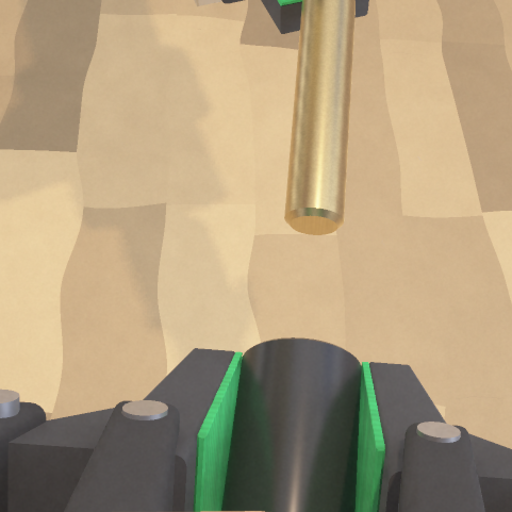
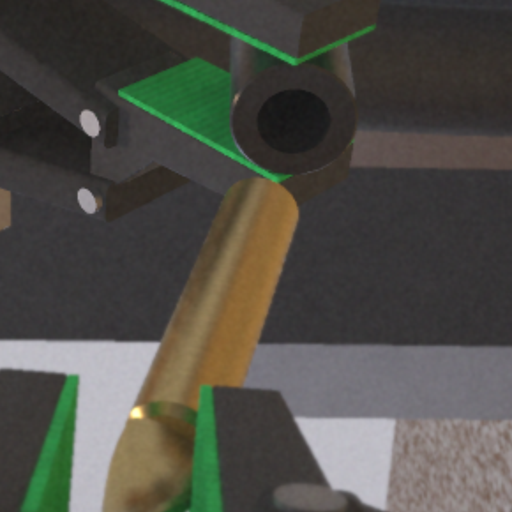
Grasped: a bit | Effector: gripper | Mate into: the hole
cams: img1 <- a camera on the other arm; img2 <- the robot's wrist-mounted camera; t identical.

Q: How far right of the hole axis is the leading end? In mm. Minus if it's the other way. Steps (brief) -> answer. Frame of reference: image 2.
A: Leading end at (261, 207), hole at (293, 121)
Gap along the axis ≈ 22.4 mm
Pushed straight in, it lands at (259, 118)
Its miss has a component of 34.1 px left
Scale that way ≈ 7.13 px/mm
Offset = 34.1 / 7.13 = 4.8 mm
Answer: -4.8
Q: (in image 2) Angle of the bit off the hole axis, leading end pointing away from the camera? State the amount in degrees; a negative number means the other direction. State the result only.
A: +3
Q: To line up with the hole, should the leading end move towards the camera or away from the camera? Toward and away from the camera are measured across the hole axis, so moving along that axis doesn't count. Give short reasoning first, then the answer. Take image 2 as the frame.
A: Image 2: leading end at (261, 207), hole at (293, 121)
Image 1: leading end at (313, 225), hole at (301, 363)
Let g be the gap along the axis, d the offset away from image 2's camera, and s the offset to the right in image 2
s ≈ -4.8 mm
In image 2 it looks 10.3 mm out along the axis: 0.5 g + 0.87 d + 0.02 s = 10.3
In image 1 it looks 22.3 mm out along the axis: 0.91 g - 0.06 d - 0.42 s = 22.3
Solving: g = 22.2 mm, d = -0.8 mm
Answer: away
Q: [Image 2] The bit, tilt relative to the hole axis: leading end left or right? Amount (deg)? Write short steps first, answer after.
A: Leading end at (261, 207)
30 mm back along its center line: (206, 352)
If it were straight, that would be at (265, 365)
The difference has a component of 58.6 px left
At about 9.45 px/mm, that's 58.6 / 9.45 = 6.2 mm
Its back end leans asin(6.2 / 30) = 12° that way, so its leading end points right
Answer: 12 deg right
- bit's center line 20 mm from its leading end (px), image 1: (321, 118)
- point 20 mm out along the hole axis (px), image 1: (311, 254)
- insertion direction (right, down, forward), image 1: [-0.05, 0.86, -0.52]
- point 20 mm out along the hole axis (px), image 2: (299, 200)
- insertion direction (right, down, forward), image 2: [0.02, -0.58, 0.81]
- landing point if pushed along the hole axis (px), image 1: (302, 349)
